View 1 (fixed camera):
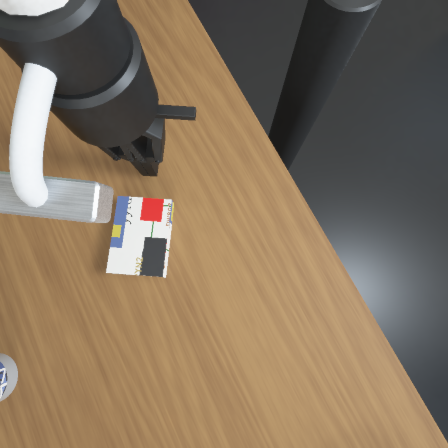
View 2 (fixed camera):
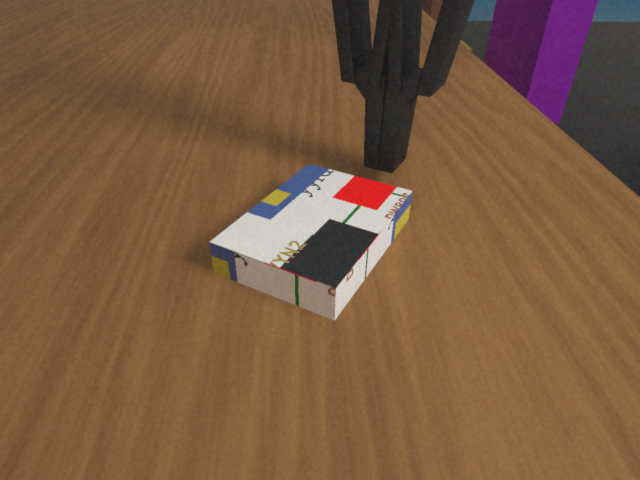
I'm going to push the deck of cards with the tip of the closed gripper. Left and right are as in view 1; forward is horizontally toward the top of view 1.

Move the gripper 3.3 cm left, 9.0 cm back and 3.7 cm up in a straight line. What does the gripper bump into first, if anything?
Nothing
